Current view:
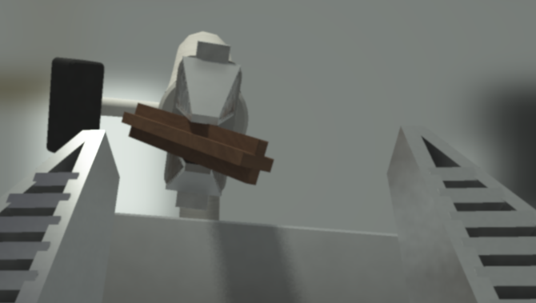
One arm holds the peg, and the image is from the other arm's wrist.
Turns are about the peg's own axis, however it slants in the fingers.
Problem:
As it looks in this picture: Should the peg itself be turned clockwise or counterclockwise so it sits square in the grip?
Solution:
counterclockwise

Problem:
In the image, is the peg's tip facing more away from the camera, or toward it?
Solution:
toward

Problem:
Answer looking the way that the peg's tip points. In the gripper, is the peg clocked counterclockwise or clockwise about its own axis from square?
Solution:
counterclockwise

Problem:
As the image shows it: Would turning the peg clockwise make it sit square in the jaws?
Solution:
no

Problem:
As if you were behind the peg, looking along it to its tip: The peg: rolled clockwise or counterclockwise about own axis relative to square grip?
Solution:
counterclockwise
